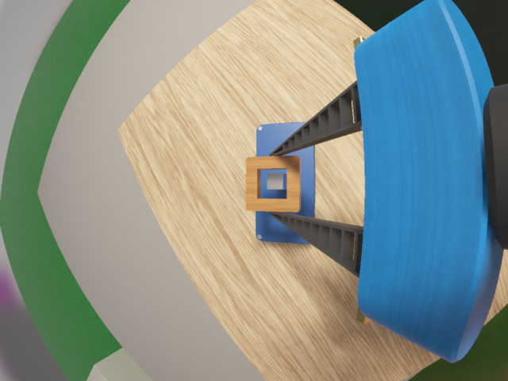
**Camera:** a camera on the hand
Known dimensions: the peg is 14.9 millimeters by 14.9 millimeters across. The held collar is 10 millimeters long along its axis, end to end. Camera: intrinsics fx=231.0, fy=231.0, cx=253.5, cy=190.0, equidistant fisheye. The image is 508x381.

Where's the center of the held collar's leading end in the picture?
(274, 184)

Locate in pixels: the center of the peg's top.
(275, 181)

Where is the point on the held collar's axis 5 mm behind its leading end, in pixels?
(273, 183)

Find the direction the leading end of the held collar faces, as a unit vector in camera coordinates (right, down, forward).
[0.32, 0.01, 0.95]

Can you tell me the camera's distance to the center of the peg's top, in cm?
21.2 cm

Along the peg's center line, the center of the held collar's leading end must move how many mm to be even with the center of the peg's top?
Hard to tell when looking along the axis: probably 0 to 10 mm. A side view would help.

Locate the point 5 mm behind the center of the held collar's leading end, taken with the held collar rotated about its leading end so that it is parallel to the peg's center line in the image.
(273, 183)

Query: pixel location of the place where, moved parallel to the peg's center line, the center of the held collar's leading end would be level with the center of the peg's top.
(276, 184)

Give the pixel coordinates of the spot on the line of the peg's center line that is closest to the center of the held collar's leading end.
(273, 180)

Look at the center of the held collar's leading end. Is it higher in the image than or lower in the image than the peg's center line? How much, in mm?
3.0 mm lower

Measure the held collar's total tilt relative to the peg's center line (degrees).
0
